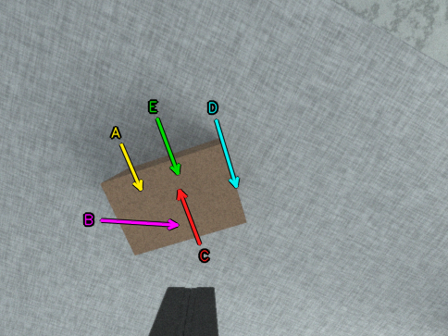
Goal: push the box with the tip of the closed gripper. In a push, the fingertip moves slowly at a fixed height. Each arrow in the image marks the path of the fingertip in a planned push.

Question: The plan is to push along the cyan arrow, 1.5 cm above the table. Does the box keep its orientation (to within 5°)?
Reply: No.
